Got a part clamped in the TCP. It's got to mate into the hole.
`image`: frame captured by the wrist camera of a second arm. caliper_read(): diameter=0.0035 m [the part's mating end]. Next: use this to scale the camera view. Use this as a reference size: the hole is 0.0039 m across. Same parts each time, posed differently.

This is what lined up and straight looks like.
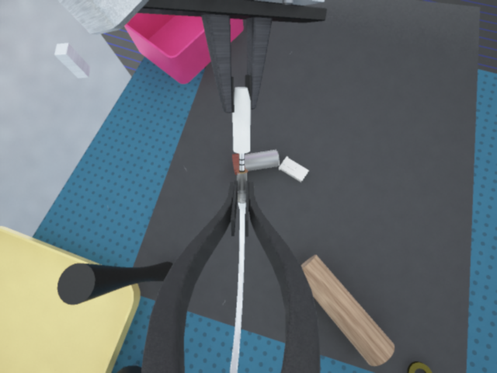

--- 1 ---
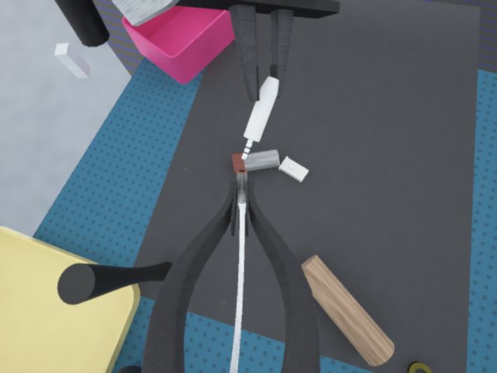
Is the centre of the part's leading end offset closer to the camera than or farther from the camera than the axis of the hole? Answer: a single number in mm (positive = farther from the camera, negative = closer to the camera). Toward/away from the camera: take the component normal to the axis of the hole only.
0.2

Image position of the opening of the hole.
(241,171)

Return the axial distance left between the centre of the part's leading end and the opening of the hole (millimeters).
8.2 mm

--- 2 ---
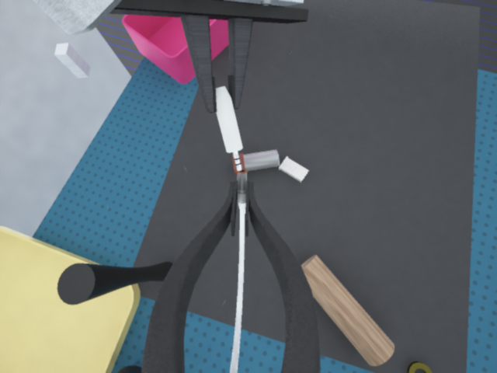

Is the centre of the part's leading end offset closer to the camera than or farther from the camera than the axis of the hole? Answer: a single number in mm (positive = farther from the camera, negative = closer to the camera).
-3.1

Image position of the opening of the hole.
(241,171)

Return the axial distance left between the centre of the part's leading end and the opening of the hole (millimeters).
2.0 mm

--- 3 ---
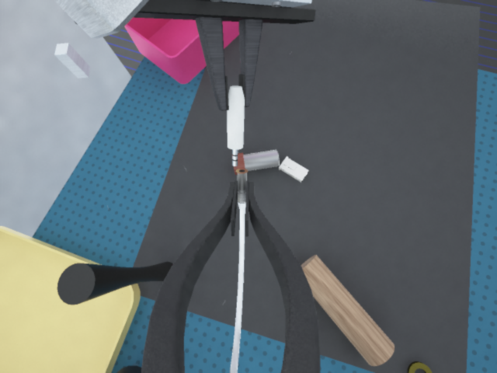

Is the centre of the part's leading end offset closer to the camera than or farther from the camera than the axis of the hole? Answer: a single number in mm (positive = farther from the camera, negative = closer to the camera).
8.1

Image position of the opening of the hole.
(241,171)

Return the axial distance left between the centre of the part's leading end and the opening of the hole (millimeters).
0.2 mm

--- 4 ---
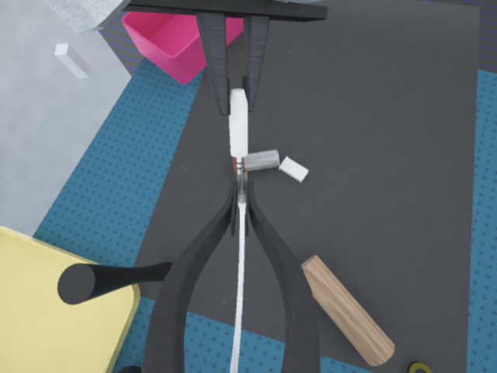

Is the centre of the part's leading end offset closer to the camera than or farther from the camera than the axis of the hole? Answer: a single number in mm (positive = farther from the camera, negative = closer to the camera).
-5.0

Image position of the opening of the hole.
(241,171)

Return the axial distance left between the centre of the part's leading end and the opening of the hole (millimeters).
0.5 mm

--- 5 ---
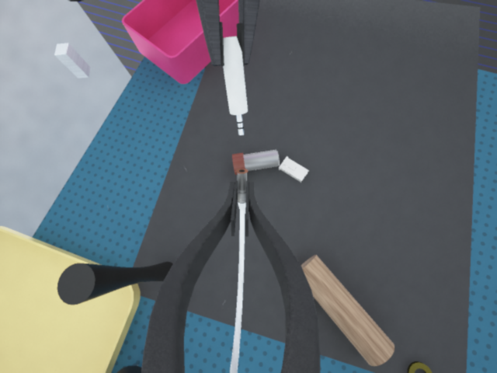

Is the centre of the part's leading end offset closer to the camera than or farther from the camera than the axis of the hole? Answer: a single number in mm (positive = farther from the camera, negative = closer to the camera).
0.0

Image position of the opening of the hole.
(241,171)

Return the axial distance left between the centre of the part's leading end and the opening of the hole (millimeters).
24.6 mm

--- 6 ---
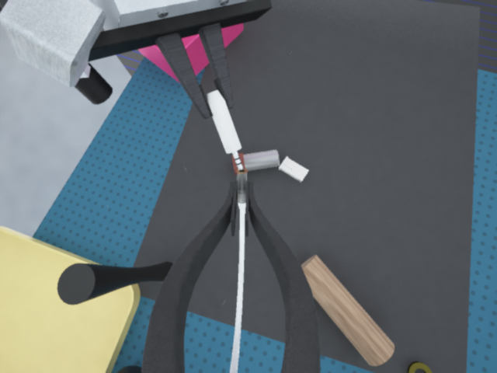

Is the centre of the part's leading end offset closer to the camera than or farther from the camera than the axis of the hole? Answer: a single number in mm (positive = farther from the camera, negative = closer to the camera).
0.9

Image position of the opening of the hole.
(241,171)

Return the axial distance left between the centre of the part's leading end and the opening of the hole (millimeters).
0.6 mm

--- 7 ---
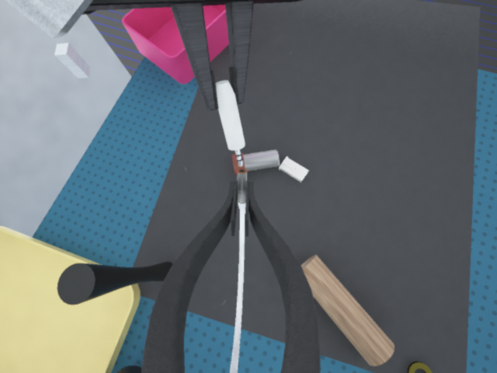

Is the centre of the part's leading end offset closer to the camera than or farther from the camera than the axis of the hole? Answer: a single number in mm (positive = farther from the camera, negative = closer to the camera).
-3.7

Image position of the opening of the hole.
(241,171)

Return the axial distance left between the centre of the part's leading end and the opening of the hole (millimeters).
5.7 mm
